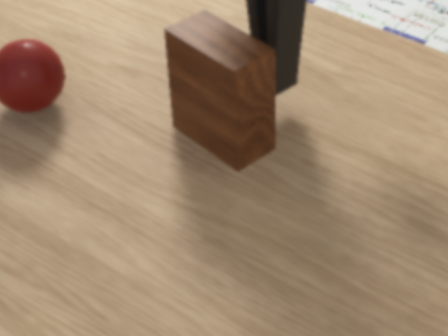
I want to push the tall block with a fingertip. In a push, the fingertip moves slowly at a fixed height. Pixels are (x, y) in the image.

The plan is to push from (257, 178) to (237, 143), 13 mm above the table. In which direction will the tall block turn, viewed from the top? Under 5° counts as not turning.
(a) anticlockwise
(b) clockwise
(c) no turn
c
